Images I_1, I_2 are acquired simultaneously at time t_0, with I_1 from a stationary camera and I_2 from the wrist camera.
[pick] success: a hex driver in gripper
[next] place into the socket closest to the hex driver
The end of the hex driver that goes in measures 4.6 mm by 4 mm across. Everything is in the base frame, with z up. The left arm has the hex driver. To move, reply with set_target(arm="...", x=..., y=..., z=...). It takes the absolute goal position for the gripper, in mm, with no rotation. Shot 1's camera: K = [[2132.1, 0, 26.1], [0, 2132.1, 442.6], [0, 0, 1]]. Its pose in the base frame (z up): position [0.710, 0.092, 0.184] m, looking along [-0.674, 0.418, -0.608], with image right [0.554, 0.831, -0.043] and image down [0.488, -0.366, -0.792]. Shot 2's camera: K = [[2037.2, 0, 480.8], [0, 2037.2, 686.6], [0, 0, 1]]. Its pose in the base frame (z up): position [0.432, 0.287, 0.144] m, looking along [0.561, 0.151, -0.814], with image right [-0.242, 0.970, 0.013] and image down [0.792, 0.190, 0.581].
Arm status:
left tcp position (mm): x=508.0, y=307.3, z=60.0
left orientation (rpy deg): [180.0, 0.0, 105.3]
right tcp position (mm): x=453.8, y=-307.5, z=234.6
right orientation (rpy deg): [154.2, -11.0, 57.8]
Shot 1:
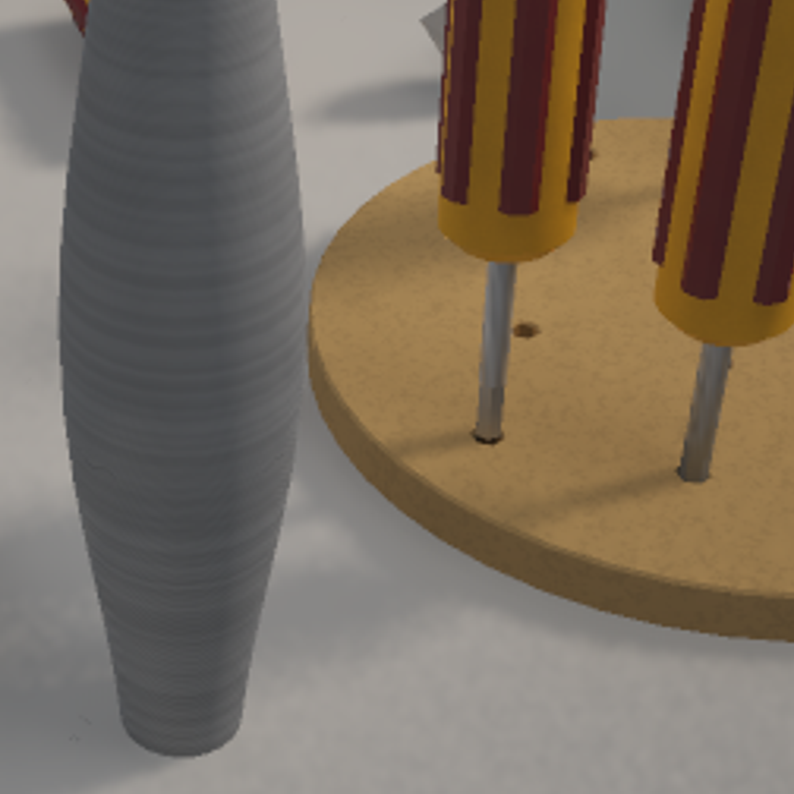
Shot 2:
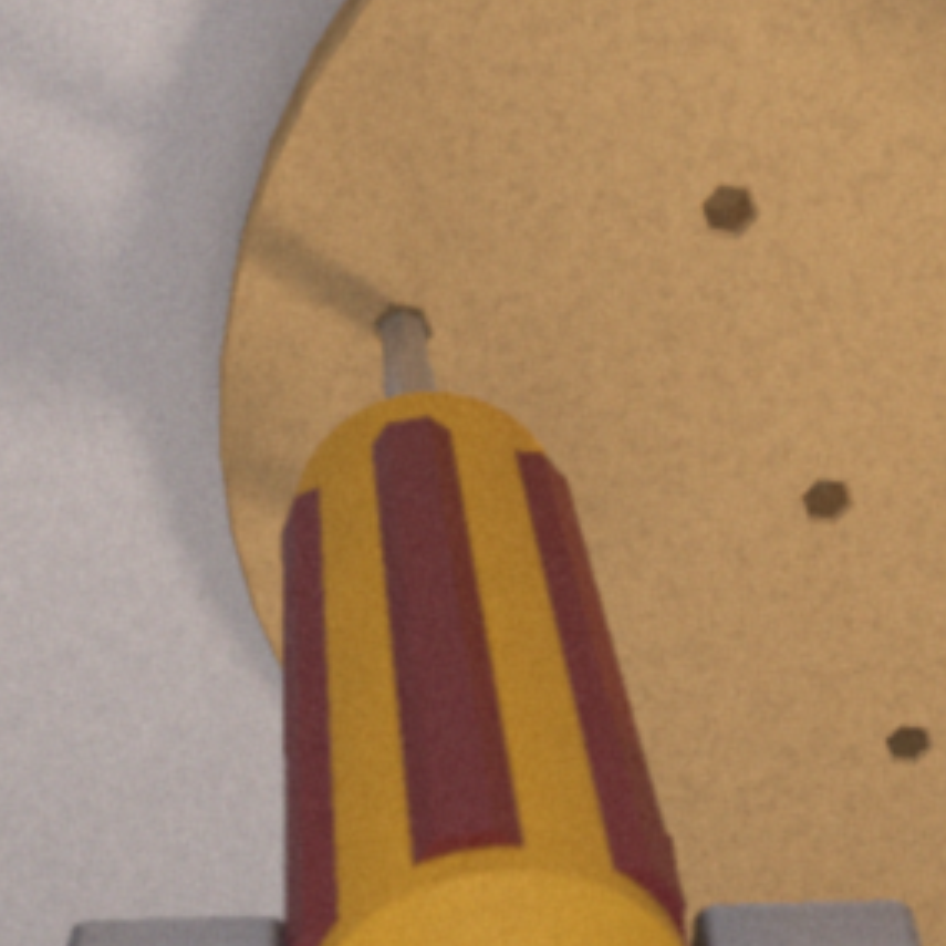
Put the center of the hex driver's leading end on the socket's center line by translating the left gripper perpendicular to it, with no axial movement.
set_target(arm="left", x=507.9, y=307.4, z=60.0)

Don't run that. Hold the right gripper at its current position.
set_target(arm="right", x=453.8, y=-307.5, z=234.6)
